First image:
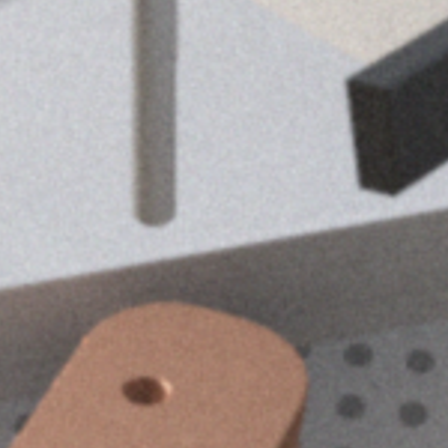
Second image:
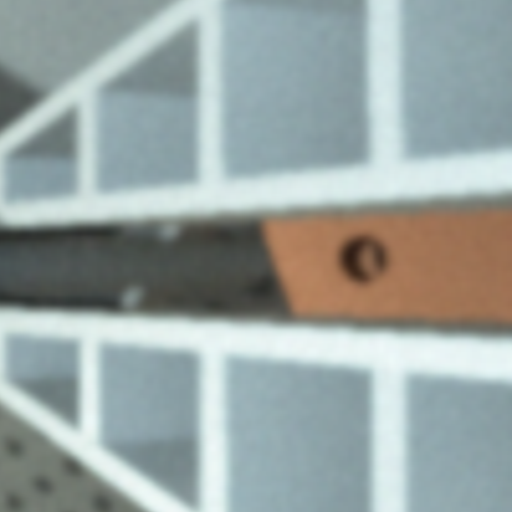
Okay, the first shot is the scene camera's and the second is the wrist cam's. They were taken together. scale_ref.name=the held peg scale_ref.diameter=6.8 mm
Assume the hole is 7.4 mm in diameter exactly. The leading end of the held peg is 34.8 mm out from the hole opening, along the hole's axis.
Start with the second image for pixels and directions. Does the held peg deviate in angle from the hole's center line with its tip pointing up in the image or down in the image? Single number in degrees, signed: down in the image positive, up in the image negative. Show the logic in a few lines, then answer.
Tip at (250, 261)
50 mm back along its center line: (10, 267)
If it were straight, that would be at (35, 263)
The difference has a component of 4.1 px down in the image
At about 8.47 px/mm, that's 4.1 / 8.47 = 0.5 mm
Its rear end leans asin(0.5 / 50) = 1° that way, so its tip points up in the image
Answer: -1
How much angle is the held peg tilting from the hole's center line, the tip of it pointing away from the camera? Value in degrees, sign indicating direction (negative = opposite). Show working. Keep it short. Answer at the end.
If it were straight, the held peg would be seen about 28° from end-on
It's seen about 32° from end-on
Its rear end leans 32 - 28 = 4° farther from the camera, so its tip points closer to the camera
Answer: -4
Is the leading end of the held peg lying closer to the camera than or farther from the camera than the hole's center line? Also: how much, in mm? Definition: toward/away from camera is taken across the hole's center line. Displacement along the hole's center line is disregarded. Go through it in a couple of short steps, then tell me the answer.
The second image: tip at (250, 261), hole at (362, 258)
The first image: tip at (154, 217), hole at (145, 390)
Let g be the gap along the axis, d the offset away from the second image's camera, and s the offset downward in the second image
s ≈ 0.3 mm
In the second image it looks 14.2 mm out along the axis: 0.39 g + 0.92 d = 14.2
In the first image it looks 26.6 mm out along the axis: 0.76 g + 0.41 d - 0.5 s = 26.6
Solving: g = 34.8 mm, d = 0.7 mm
Answer: farther, 0.7 mm
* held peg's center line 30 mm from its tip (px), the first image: (153, 46)
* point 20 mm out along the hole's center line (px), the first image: (152, 293)
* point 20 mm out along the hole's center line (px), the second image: (304, 259)
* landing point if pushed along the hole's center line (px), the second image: (359, 260)
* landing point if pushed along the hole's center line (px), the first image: (141, 389)
